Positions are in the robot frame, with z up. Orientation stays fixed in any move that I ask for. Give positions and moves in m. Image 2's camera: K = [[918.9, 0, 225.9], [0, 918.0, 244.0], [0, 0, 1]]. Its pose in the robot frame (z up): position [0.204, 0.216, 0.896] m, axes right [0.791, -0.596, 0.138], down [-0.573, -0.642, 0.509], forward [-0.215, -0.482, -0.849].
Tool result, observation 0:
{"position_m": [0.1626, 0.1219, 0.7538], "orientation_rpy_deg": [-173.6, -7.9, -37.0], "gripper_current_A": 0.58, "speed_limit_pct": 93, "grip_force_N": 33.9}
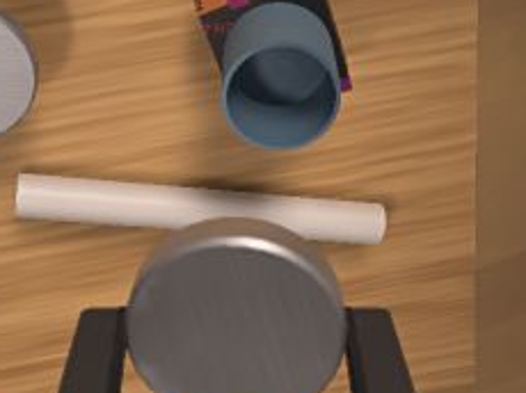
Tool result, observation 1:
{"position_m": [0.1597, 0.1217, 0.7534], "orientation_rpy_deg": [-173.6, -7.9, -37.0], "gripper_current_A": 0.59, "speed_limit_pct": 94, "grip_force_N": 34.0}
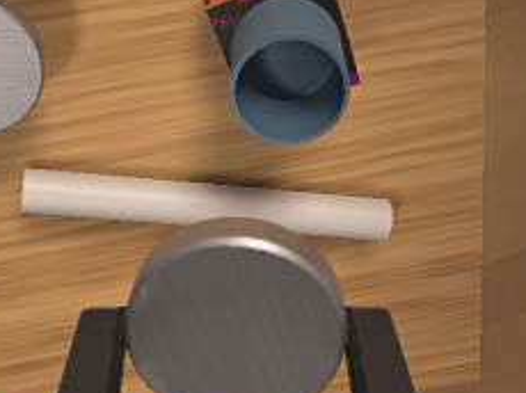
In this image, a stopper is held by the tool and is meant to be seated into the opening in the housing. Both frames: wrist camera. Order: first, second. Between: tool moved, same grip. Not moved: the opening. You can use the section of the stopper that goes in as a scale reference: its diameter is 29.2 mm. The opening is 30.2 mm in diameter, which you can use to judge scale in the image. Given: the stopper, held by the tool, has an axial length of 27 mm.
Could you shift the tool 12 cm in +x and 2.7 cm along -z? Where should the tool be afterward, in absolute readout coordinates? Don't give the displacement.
[0.2797, 0.1217, 0.7264]
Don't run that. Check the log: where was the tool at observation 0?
[0.1626, 0.1219, 0.7538]
